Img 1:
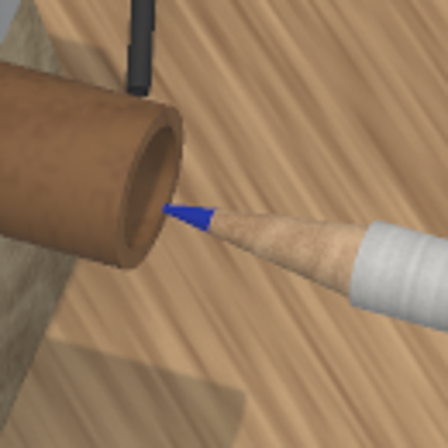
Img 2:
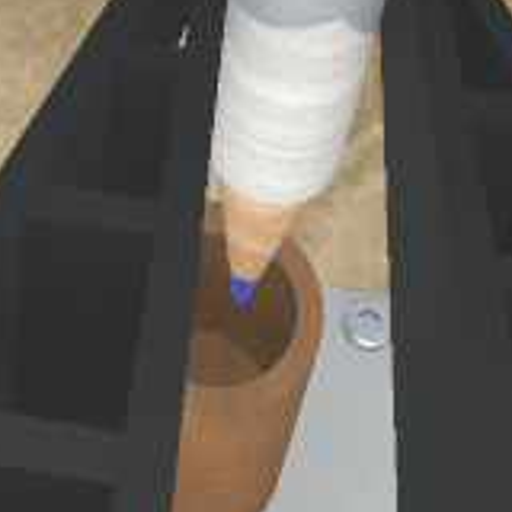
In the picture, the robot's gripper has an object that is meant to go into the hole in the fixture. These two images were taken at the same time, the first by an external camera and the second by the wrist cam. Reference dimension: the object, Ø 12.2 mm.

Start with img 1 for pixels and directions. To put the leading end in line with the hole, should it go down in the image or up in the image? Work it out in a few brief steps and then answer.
Leading end at (164, 207), hole at (150, 188)
Gap along the axis ≈ 3.1 mm
Pushed straight in, it lands at (142, 202)
Its miss has a component of 15.3 px down in the image
Scale that way ≈ 7.31 px/mm
Offset = 15.3 / 7.31 = 2.1 mm
Answer: Up

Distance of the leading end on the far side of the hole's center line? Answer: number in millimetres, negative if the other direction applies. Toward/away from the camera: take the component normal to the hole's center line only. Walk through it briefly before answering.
Img 1: leading end at (164, 207), hole at (150, 188)
Img 2: leading end at (239, 297), hole at (213, 301)
Let g be the gap along the axis, d the offset away from img 1's camera, and s the offset downward in img 1
s ≈ 2.1 mm
In img 1 it looks 2.5 mm out along the axis: 0.96 g + 0.29 d = 2.5
In img 2 it looks 0.9 mm out along the axis: 0.45 g + 0.81 d + 0.39 s = 0.9
Solving: g = 3.1 mm, d = -1.6 mm
Answer: -1.6

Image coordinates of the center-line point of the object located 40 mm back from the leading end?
(440, 284)

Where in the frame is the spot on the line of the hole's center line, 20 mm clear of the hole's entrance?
(287, 225)

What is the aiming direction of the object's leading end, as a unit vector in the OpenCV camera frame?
[-0.96, -0.25, 0.13]

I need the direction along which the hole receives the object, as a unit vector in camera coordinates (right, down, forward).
[-0.96, -0.25, 0.13]

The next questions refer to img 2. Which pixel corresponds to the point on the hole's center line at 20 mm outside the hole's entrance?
(230, 202)

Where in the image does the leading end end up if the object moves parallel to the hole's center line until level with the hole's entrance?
(236, 312)
